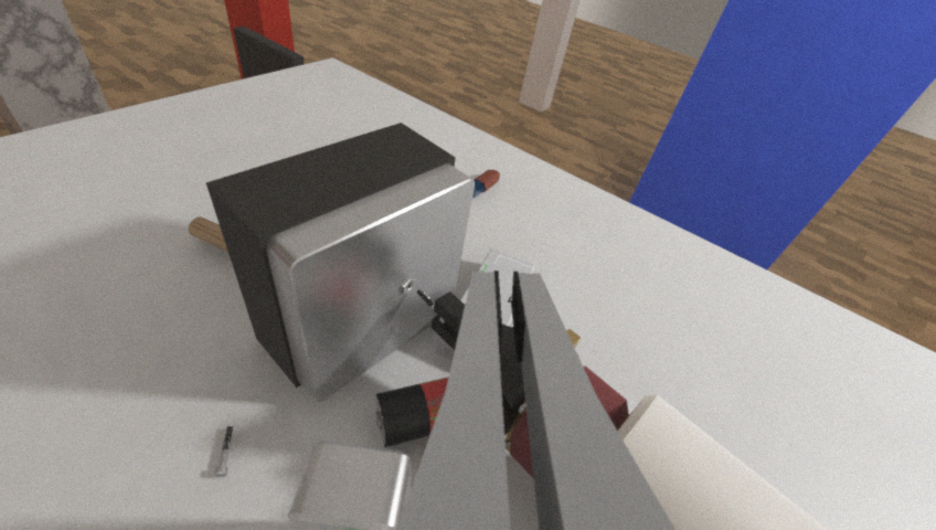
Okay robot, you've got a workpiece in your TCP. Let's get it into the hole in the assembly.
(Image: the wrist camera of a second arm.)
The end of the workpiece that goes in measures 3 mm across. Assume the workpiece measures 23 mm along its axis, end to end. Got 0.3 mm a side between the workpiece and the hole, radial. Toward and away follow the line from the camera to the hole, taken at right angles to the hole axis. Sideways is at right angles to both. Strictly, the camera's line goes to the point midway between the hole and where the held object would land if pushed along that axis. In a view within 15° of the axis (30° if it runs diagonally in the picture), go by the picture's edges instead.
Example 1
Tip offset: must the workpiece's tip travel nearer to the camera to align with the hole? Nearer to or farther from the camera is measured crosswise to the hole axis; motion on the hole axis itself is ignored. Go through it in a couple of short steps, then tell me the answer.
Tip at (418, 290), hole at (409, 286)
Gap along the axis ≈ 2.9 mm
Pushed straight in, it lands at (414, 287)
Its miss has a component of 4.1 px further from the camera
Scale that way ≈ 0.93 px/mm
Offset = 4.1 / 0.93 = 4.4 mm
Answer: Yes
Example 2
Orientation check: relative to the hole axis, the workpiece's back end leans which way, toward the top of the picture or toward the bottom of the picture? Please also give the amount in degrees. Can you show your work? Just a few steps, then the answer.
Tip at (418, 290)
10 mm back along its center line: (430, 303)
If it were straight, that would be at (431, 301)
The difference has a component of 1.7 px toward the bottom of the picture
At about 1.97 px/mm, that's 1.7 / 1.97 = 0.9 mm
Its back end leans asin(0.9 / 10) = 5° that way, so its tip points toward the top of the picture
Answer: 5 deg down
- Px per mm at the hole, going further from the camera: 0.9
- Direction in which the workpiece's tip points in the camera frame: [-0.68, -0.65, 0.35]
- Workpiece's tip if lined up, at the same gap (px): (413, 290)
